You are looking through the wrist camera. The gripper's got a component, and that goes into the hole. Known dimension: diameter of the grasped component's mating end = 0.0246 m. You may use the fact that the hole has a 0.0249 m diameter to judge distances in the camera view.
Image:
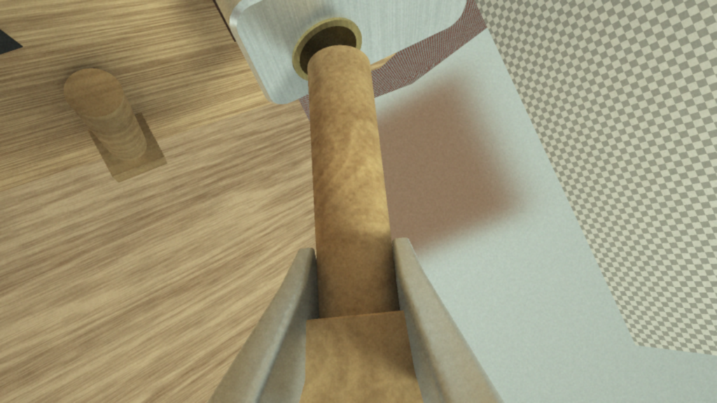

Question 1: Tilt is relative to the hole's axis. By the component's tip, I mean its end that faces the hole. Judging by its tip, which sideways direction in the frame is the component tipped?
Right
